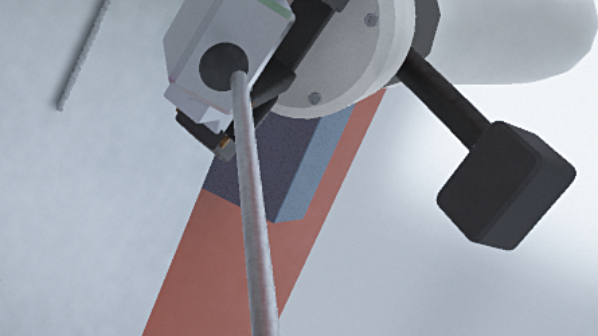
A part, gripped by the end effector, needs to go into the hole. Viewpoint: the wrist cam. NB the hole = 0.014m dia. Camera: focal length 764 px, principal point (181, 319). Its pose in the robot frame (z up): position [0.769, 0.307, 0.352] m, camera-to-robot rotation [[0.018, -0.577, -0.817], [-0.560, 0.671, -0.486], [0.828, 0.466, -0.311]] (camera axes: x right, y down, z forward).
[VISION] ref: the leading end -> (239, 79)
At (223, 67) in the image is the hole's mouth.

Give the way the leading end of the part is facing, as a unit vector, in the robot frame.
[-0.23, -0.81, -0.53]
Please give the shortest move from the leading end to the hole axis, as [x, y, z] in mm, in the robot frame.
[-0.2, 1.9, -2.4]
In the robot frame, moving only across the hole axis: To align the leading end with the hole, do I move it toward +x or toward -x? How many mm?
-x, 0.2 mm
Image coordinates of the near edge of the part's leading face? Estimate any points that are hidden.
(236, 71)
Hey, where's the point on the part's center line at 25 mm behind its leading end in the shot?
(243, 122)
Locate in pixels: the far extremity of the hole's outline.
(231, 89)
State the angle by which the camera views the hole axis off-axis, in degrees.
23°
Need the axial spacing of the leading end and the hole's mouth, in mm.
8.8 mm
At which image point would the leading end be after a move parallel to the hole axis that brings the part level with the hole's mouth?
(234, 66)
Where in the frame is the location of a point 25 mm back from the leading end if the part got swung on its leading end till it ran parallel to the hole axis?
(252, 121)
